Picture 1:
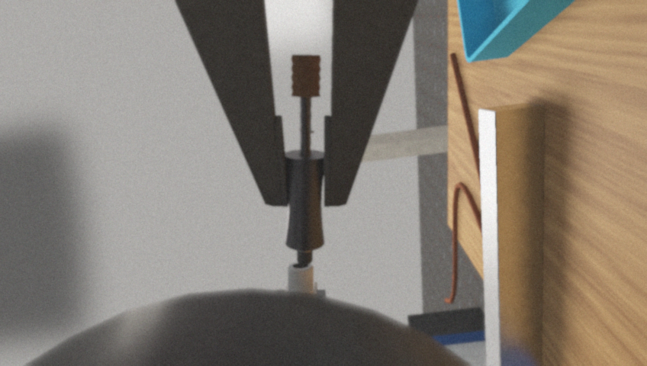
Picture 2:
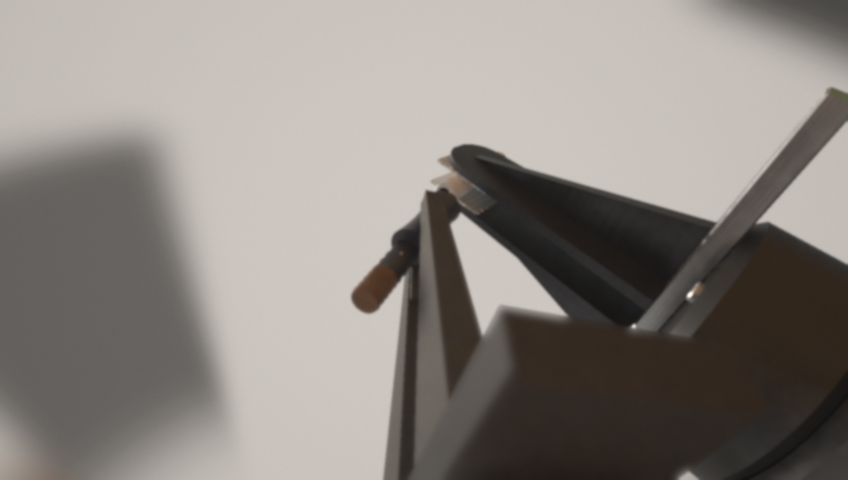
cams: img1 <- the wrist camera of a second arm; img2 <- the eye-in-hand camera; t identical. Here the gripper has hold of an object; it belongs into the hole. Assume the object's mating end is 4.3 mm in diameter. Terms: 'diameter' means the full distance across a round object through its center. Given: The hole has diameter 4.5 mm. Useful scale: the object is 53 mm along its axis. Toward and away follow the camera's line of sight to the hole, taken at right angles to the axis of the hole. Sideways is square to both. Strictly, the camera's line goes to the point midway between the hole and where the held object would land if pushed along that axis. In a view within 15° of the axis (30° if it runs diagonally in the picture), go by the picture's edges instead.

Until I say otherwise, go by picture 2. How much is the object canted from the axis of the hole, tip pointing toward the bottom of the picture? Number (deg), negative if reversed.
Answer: -9

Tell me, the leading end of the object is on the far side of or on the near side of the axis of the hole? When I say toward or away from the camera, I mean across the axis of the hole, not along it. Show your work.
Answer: Picture 2: tip at (450, 198), hole at (444, 194)
Picture 1: tip at (304, 260), hole at (300, 265)
Let g be the gap along the axis, d the offset away from picture 2's camera, and s the offset downward in picture 2
s ≈ 2.2 mm
In picture 2 it looks -0.8 mm out along the axis: 0.63 g + 0.78 d - 0.01 s = -0.8
In picture 1 it looks 1.3 mm out along the axis: 0.95 g + 0.18 d - 0.25 s = 1.3
Solving: g = 2.5 mm, d = -3.0 mm
So: near side

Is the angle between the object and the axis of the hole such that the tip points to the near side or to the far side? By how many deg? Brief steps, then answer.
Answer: Tip at (450, 198)
50 mm back along its center line: (371, 292)
If it were straight, that would be at (333, 272)
The difference has a component of 17.3 px to the near side
At about 2.66 px/mm, that's 17.3 / 2.66 = 6.5 mm
Its tail end leans asin(6.5 / 50) = 7° that way, so its tip points to the far side
So: far side, 7°

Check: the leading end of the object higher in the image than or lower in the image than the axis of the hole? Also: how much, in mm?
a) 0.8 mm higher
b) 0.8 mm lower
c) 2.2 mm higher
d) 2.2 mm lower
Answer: d
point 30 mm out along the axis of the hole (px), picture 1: (299, 159)
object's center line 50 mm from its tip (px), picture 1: (305, 69)
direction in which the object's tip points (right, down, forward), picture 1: [-0.02, 0.95, 0.31]
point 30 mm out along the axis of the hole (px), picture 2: (383, 230)
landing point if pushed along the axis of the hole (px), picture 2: (454, 196)
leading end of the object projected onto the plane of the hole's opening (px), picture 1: (304, 269)
